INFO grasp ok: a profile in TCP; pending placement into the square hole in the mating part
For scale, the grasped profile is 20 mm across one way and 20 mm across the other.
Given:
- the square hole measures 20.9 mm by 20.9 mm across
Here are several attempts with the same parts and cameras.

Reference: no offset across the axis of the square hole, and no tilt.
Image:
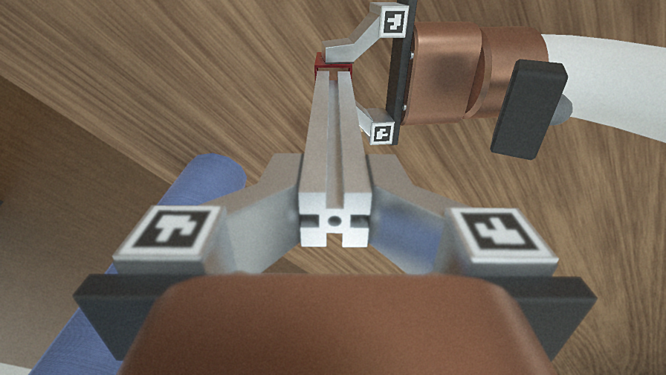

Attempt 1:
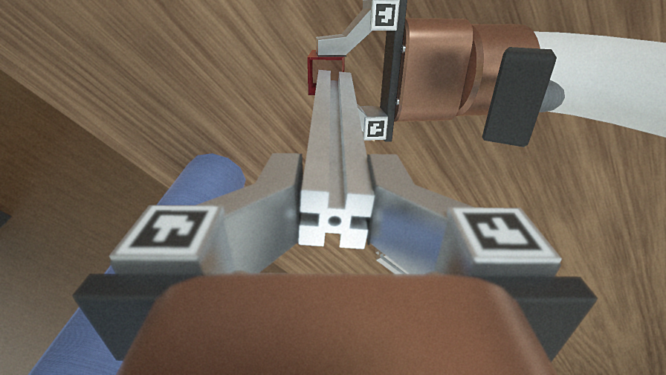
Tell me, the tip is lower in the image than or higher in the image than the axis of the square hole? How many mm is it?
lower, 4.3 mm

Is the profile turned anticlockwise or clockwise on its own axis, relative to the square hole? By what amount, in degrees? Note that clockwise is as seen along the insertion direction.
clockwise, 5°

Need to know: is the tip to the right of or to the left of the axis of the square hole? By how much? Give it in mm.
right, 5.1 mm

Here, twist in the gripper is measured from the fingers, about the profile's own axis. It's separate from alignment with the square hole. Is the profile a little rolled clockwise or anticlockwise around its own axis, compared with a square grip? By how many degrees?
clockwise, 5°

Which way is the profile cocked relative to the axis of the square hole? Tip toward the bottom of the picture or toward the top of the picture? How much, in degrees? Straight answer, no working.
up, 4°
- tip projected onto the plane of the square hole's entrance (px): (333, 83)
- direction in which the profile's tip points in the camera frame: [0.00, -0.56, 0.83]

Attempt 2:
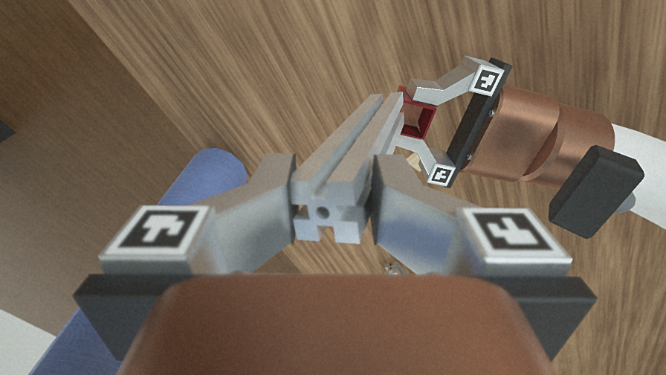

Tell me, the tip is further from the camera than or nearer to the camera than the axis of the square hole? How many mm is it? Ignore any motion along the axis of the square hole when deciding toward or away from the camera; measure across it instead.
nearer, 16.7 mm

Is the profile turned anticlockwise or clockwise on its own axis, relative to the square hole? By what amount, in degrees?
anticlockwise, 22°

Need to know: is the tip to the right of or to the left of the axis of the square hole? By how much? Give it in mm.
left, 15.0 mm

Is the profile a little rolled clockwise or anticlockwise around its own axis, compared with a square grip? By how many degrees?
anticlockwise, 9°

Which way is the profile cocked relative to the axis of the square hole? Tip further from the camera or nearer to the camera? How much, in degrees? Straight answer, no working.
further, 6°
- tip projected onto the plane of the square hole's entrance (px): (387, 102)
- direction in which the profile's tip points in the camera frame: [0.29, -0.44, 0.85]

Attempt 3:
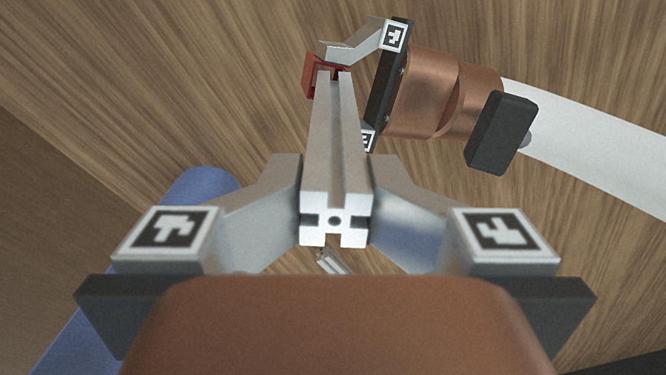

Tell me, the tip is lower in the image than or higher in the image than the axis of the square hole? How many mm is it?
lower, 0.6 mm

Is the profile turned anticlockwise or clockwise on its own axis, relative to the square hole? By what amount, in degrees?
anticlockwise, 10°

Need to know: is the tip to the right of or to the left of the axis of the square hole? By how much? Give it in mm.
right, 1.8 mm

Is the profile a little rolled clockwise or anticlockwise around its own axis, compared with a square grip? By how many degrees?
clockwise, 3°

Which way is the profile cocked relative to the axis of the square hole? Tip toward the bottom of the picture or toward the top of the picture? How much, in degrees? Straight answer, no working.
up, 3°
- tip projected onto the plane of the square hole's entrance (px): (330, 84)
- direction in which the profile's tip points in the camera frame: [0.00, -0.56, 0.83]

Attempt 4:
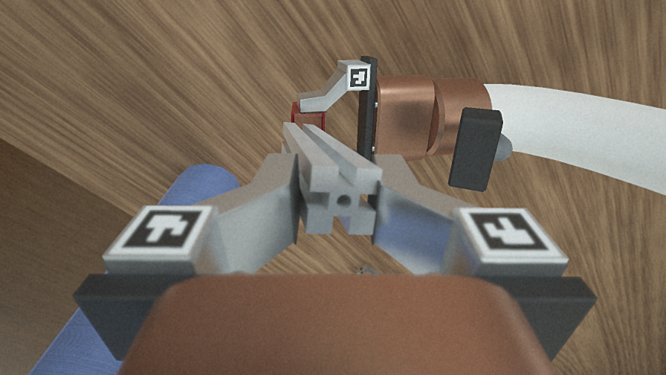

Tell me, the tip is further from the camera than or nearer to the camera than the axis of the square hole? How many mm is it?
nearer, 0.8 mm

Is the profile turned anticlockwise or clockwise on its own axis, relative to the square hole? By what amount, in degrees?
clockwise, 8°

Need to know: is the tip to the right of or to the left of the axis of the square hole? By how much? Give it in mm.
left, 7.5 mm

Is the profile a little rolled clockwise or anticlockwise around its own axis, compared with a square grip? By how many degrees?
clockwise, 6°

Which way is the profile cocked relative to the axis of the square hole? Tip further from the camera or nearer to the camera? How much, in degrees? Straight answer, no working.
further, 11°
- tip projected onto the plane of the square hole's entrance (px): (297, 129)
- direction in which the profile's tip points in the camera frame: [-0.21, -0.28, 0.94]

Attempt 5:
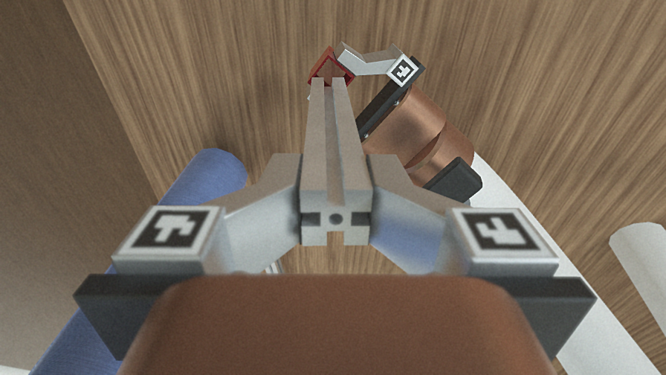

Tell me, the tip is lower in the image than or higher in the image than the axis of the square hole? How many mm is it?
lower, 1.8 mm

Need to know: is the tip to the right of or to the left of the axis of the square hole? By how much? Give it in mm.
left, 1.5 mm

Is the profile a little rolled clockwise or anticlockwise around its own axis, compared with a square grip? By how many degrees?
0°

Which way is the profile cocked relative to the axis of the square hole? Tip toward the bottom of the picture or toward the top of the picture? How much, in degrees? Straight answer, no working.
down, 1°
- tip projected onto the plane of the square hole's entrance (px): (328, 82)
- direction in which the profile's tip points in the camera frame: [-0.03, -0.53, 0.85]

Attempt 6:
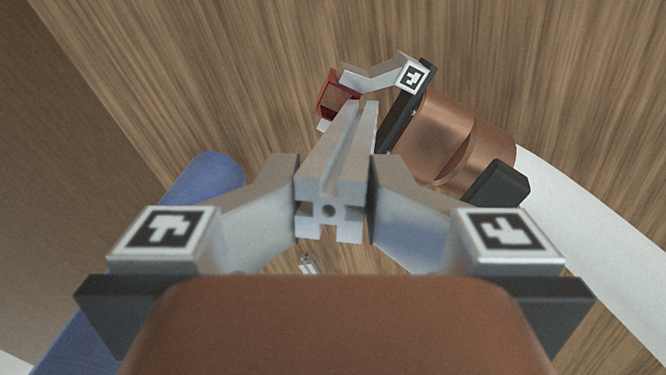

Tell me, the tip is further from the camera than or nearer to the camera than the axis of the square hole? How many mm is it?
further, 6.2 mm

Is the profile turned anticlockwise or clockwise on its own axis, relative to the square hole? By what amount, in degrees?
anticlockwise, 25°

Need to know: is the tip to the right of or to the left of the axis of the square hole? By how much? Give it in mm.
right, 16.9 mm

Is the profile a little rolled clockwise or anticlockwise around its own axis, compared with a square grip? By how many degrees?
clockwise, 1°

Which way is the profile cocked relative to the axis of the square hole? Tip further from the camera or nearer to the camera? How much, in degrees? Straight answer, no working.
further, 7°
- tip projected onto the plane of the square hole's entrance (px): (362, 113)
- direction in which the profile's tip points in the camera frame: [0.16, -0.41, 0.90]
